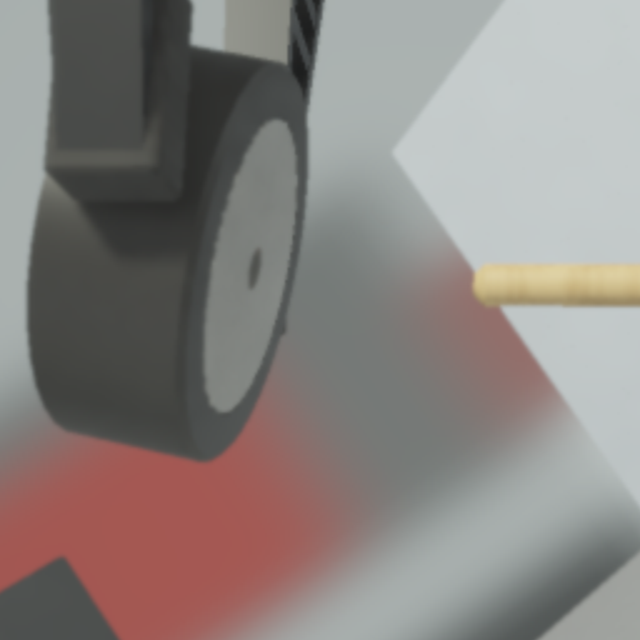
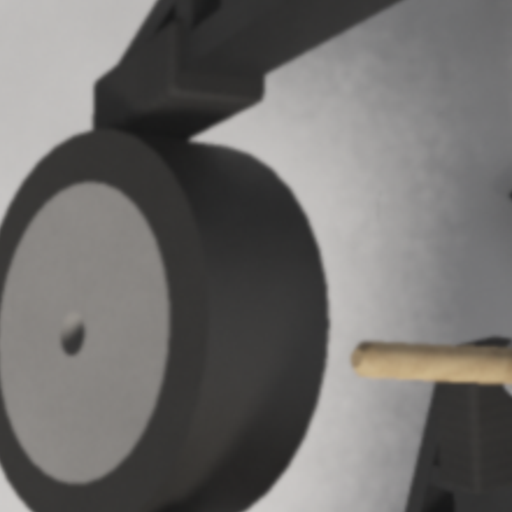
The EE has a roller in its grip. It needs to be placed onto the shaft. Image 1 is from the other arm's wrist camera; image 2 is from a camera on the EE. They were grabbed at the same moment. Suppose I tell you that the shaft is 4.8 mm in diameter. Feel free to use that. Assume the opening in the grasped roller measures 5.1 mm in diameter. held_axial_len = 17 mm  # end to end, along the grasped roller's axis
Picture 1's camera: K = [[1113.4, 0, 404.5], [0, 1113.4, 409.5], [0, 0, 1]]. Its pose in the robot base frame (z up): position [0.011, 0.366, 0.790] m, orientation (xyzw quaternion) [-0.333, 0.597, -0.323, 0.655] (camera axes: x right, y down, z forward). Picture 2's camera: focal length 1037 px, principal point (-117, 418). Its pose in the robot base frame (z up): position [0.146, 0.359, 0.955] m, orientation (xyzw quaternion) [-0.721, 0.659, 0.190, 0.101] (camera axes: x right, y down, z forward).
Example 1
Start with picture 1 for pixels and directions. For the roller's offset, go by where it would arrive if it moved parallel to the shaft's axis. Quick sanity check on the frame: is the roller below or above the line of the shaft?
Above

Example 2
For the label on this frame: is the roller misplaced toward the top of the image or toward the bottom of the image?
Top

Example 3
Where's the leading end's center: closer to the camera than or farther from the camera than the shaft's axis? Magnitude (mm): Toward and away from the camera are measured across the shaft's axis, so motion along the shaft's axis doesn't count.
Farther, 1.7 mm

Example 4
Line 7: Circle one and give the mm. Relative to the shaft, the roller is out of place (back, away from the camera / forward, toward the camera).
Back, away from the camera, 1.7 mm

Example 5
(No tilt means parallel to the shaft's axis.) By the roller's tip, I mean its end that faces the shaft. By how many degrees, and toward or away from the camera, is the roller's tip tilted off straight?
2 degrees, toward the camera.

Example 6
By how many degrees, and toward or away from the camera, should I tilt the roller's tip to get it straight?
2 degrees, away from the camera.

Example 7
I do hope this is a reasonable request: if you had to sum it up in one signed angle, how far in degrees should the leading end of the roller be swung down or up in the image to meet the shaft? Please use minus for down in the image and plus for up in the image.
+12°

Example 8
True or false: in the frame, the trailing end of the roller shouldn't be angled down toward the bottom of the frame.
False
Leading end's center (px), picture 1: (255, 268)
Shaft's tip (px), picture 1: (474, 285)
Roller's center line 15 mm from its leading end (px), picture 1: (133, 242)
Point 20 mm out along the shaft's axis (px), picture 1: (300, 284)
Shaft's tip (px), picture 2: (356, 358)
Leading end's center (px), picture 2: (184, 339)
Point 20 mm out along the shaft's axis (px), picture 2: (217, 352)
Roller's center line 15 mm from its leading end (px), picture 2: (83, 334)
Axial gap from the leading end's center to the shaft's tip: 25.7 mm
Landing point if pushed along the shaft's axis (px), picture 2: (367, 348)
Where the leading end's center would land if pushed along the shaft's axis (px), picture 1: (474, 269)
